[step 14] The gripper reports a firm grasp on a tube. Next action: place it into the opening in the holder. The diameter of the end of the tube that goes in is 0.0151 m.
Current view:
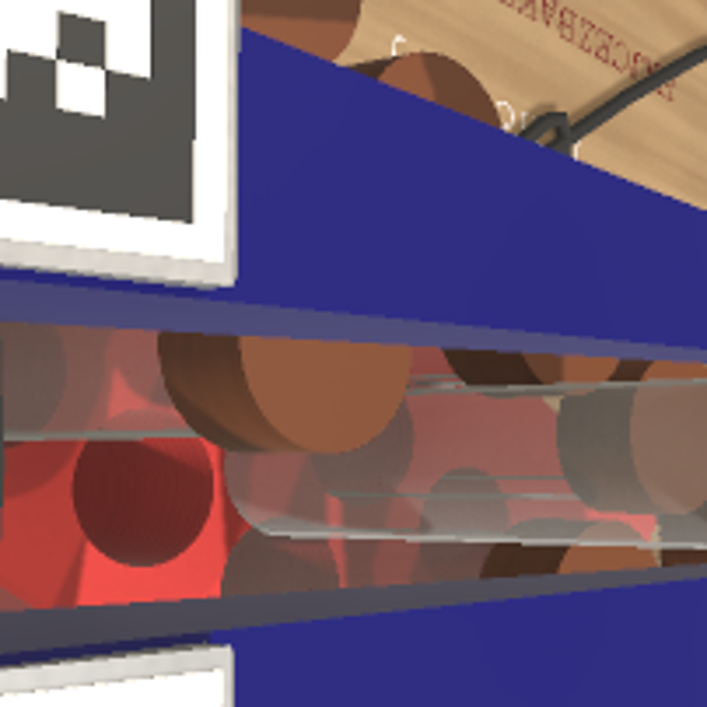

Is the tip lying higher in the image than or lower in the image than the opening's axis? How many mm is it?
2 mm higher
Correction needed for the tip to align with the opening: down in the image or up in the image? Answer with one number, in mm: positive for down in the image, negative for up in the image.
2
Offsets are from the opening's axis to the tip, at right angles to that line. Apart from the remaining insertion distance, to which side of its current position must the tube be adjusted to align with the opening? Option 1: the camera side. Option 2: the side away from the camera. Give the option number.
1
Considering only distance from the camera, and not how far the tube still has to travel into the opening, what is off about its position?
It is too far from the camera
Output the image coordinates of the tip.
[278, 465]
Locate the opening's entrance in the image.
[146, 487]
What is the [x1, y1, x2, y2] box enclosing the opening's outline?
[72, 408, 214, 566]
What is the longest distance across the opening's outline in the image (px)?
159
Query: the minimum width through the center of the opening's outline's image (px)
141
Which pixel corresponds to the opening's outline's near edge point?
[72, 487]
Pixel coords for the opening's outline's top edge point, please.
[147, 408]
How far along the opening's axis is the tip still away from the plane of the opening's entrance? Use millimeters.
16 mm
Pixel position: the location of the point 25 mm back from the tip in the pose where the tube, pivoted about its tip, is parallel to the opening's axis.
[449, 464]
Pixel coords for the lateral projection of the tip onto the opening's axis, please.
[244, 488]
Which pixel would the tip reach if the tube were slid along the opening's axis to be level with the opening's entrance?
[181, 465]
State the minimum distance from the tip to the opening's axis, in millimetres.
5
